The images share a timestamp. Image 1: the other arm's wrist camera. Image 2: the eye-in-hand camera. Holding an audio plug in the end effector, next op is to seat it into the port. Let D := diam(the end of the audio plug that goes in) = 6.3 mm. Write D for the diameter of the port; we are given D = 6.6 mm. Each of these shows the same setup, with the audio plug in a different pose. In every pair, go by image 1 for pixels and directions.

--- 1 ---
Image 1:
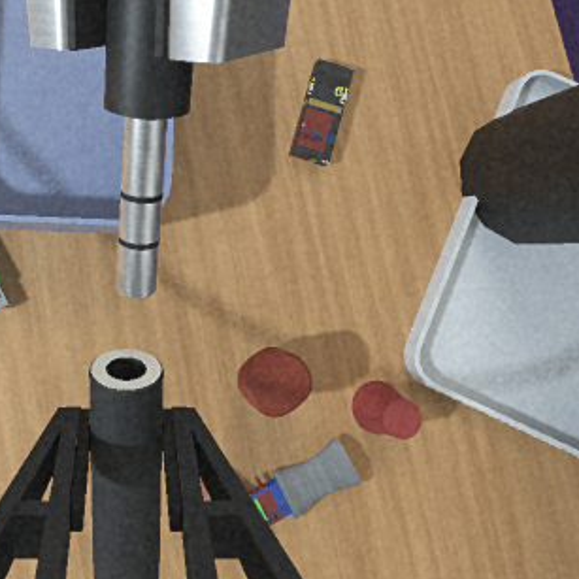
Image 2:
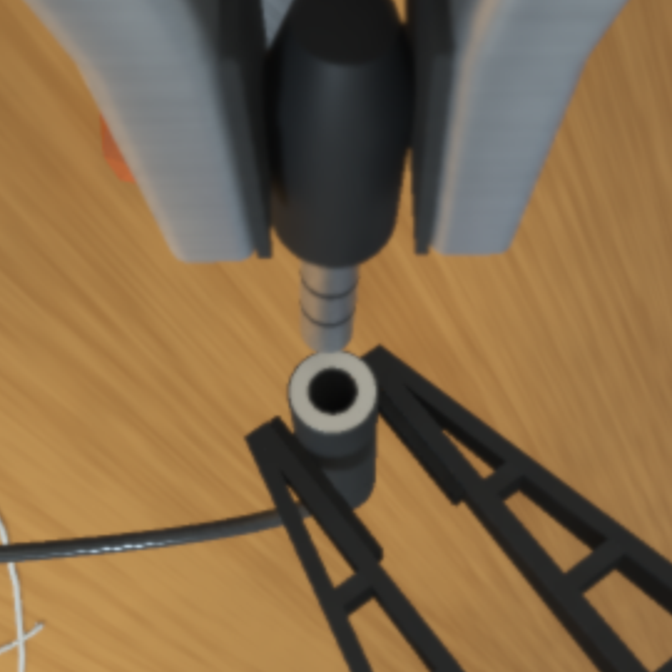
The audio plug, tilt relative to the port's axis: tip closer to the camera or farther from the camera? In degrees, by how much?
Farther, 2 degrees
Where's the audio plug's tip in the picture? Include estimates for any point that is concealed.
[136, 293]
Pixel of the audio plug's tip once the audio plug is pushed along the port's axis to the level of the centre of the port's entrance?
[135, 358]

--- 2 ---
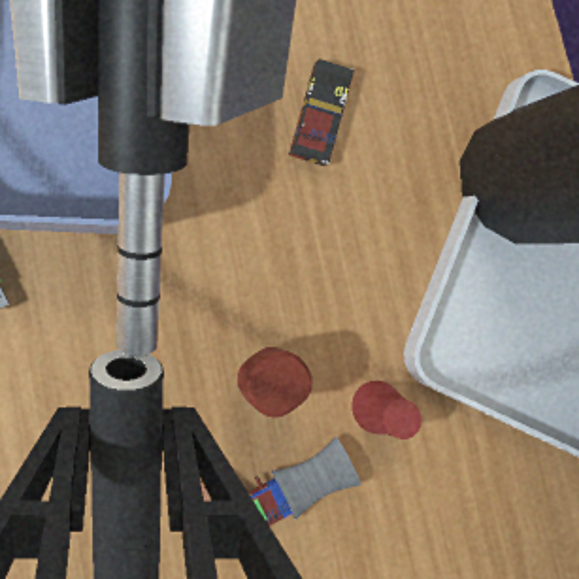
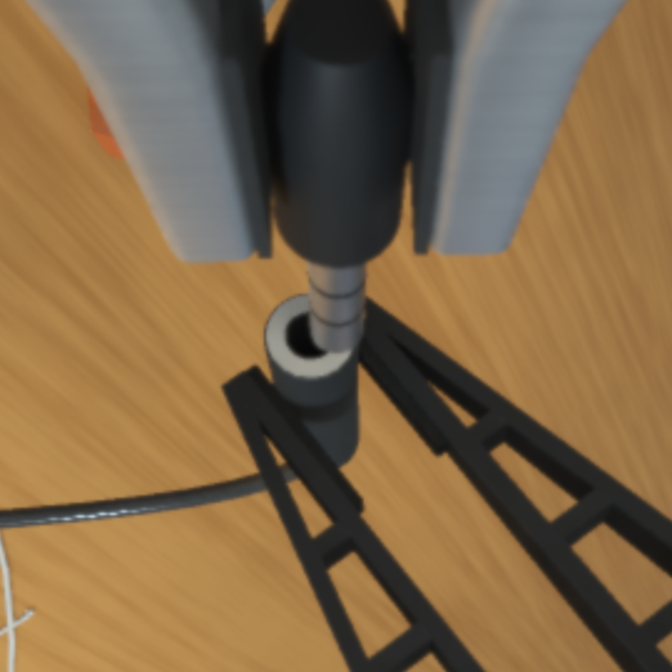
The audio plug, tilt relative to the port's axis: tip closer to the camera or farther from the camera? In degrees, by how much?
Farther, 1 degree
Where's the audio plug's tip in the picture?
[136, 349]
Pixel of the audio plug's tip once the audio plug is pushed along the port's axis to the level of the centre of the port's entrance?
[136, 382]

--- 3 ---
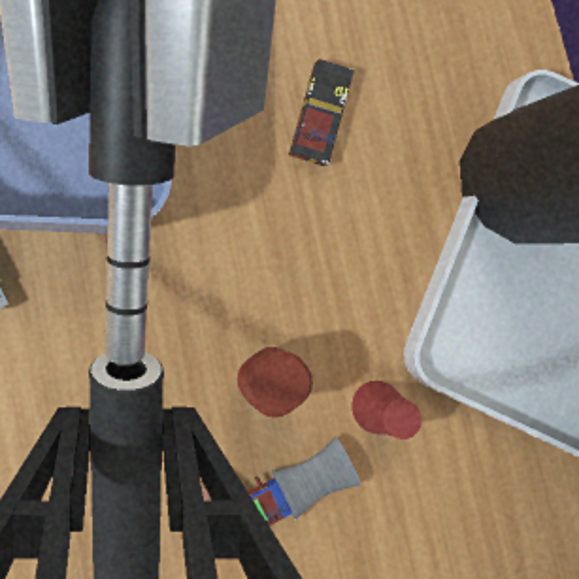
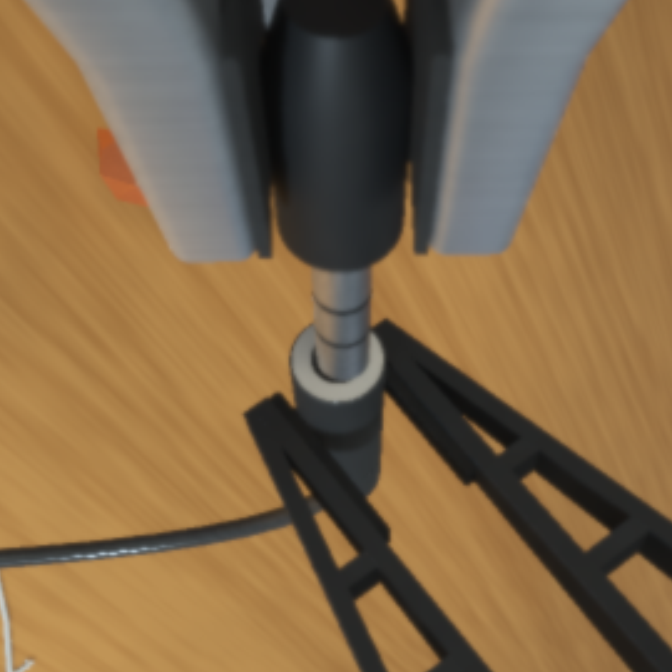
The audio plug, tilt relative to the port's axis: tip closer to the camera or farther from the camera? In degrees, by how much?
Closer, 2 degrees
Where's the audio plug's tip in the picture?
[124, 358]
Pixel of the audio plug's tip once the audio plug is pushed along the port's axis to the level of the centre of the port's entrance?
[124, 374]
